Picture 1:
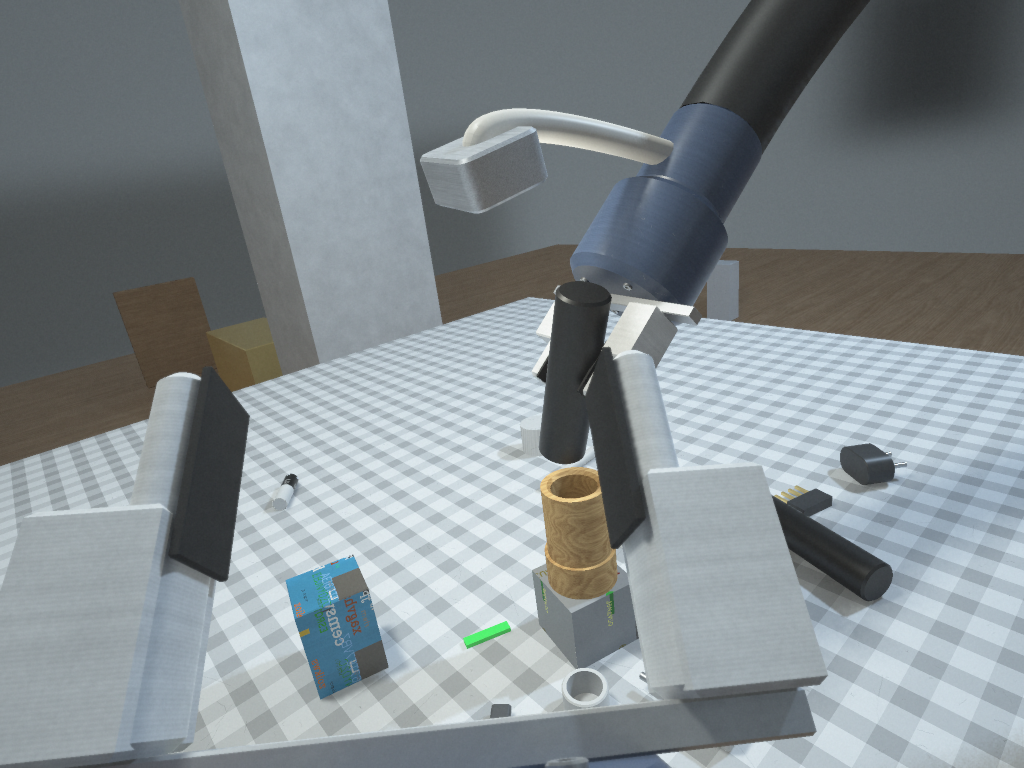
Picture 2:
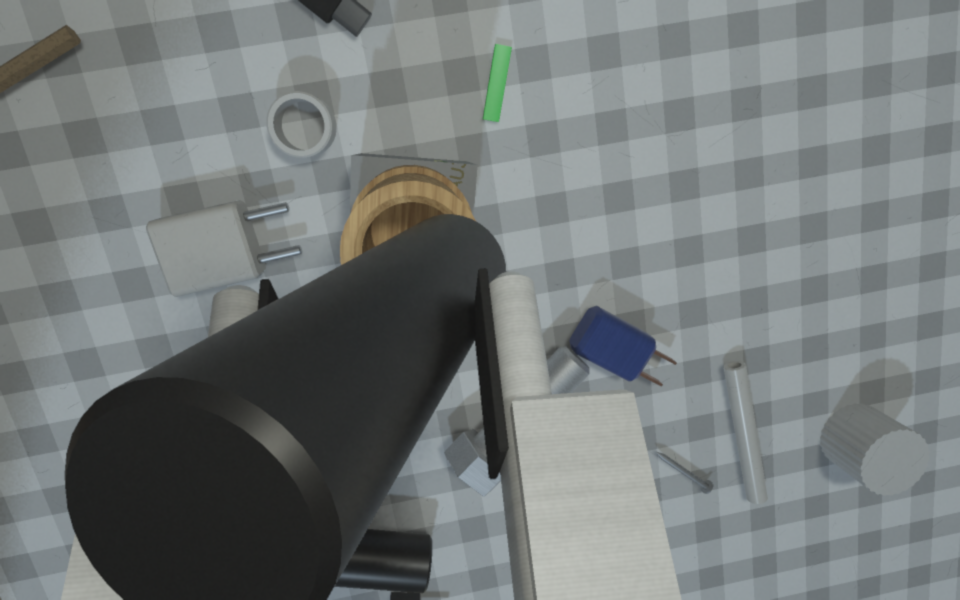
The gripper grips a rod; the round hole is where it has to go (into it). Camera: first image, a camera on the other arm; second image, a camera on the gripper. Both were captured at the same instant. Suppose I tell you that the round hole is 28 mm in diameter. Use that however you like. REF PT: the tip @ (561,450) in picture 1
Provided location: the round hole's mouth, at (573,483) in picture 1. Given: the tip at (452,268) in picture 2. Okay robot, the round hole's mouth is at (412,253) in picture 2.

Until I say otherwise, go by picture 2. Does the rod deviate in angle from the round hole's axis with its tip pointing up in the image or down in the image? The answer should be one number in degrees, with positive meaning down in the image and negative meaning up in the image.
-1

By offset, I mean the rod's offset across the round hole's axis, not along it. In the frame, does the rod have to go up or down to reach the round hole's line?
It has to go up in the frame.

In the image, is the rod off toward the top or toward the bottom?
Bottom
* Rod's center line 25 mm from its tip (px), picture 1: (566,416)
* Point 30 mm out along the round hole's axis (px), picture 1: (569,437)
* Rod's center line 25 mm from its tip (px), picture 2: (425,295)
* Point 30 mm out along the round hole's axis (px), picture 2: (413,277)
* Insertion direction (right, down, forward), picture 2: [-0.11, -0.26, 0.96]
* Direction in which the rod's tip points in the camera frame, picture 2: [0.19, -0.28, 0.94]
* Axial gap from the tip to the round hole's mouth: 18.2 mm
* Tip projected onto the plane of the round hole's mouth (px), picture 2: (447,255)
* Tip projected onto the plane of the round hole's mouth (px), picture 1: (564,477)

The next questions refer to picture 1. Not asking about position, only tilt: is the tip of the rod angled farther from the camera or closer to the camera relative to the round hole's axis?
Farther

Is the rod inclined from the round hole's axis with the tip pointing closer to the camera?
No
